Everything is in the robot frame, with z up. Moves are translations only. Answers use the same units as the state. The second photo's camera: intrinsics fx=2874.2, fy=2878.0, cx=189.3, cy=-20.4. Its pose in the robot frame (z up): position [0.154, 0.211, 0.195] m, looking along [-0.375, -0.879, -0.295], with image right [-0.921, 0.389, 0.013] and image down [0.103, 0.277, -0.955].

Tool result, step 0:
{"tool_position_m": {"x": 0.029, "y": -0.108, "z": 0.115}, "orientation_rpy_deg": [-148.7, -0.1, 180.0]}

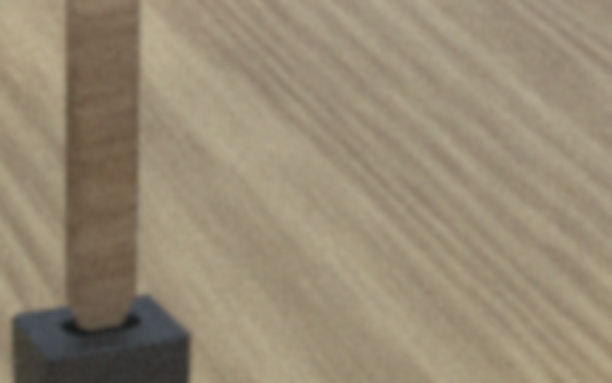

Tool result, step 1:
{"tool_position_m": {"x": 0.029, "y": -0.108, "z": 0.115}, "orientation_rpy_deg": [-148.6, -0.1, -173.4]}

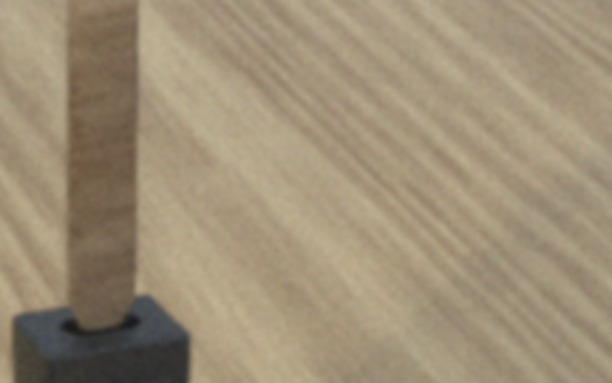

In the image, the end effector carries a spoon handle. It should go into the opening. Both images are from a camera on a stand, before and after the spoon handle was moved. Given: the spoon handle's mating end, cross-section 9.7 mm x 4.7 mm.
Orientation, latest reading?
[-148.6, -0.1, -173.4]

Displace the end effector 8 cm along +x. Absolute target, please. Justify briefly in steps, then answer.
Now at {"x": 0.029, "y": -0.108, "z": 0.115}
Move by {"x": 0.080, "y": 0.000, "z": 0.000}
x: 0.029 + 0.080 = 0.109
y: -0.108 + 0.000 = -0.108
z: 0.115 + 0.000 = 0.115
Answer: {"x": 0.109, "y": -0.108, "z": 0.115}
